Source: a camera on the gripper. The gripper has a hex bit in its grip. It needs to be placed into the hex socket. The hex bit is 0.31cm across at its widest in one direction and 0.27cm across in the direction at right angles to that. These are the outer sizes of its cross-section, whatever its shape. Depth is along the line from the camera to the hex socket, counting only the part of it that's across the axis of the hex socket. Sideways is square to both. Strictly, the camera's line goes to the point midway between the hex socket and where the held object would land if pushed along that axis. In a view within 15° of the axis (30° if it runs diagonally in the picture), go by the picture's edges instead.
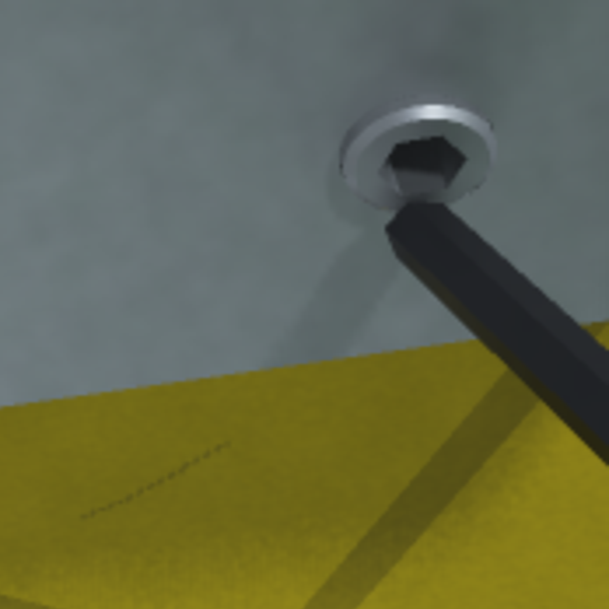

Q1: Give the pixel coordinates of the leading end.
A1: [417, 228]

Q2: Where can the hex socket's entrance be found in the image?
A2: [421, 166]

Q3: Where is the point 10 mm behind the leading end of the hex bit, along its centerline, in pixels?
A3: [522, 326]

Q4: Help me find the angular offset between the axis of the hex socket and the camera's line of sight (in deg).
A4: 44

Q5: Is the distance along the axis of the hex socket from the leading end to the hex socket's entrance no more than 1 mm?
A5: yes

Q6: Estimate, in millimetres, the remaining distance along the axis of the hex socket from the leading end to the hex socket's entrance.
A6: 1 mm

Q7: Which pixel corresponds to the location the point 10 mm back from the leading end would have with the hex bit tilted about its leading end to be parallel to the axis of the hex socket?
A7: [475, 394]

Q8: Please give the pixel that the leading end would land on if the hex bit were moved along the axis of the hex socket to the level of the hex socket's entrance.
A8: [414, 219]

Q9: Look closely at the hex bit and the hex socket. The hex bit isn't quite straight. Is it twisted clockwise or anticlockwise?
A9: clockwise

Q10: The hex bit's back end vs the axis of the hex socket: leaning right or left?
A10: right

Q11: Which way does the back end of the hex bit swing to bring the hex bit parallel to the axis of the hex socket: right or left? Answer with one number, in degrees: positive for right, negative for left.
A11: -14

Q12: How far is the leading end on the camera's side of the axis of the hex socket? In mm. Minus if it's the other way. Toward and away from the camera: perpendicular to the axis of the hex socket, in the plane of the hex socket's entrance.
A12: -3

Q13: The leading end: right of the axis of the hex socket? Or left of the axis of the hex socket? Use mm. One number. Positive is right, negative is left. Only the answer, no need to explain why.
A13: -1

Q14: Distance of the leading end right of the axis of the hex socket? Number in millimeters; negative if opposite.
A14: -1

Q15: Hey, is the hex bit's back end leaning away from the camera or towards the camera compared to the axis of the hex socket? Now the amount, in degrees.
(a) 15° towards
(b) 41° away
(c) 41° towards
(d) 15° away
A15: a
